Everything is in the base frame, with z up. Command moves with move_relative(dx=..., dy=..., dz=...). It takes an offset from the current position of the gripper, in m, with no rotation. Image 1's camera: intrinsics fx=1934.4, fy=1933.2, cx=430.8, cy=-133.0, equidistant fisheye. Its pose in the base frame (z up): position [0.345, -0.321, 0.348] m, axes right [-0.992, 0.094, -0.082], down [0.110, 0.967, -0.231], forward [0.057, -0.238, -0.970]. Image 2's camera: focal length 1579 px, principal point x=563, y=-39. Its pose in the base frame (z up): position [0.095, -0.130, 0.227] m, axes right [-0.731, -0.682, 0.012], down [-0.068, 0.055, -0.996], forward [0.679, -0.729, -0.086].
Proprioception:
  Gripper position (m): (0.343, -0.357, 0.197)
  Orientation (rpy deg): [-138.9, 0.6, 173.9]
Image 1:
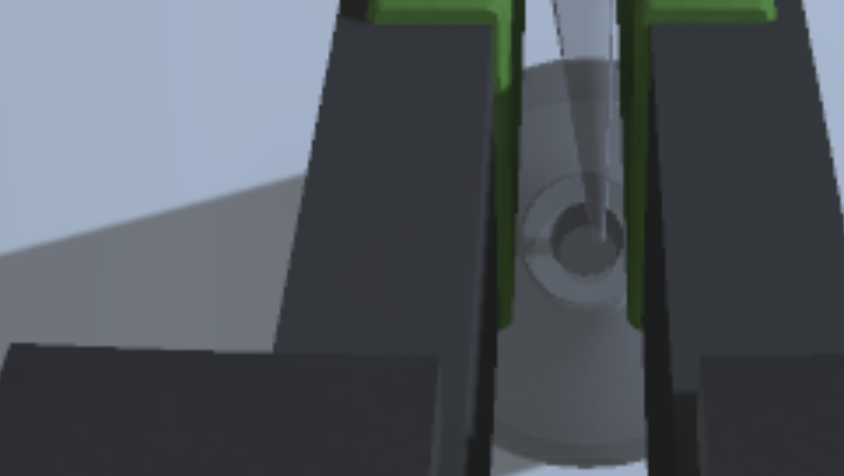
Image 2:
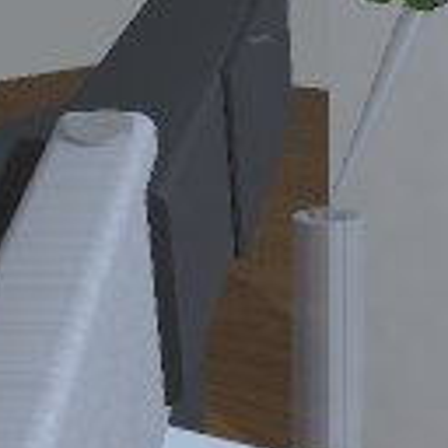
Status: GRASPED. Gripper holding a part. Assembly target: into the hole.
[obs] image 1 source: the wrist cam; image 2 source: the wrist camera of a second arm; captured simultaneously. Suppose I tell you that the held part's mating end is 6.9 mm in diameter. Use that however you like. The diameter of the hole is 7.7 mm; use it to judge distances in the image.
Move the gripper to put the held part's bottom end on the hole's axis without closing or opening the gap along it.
move_relative(dx=0.001, dy=0.000, dz=0.000)
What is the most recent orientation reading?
[-138.9, 0.6, 173.9]
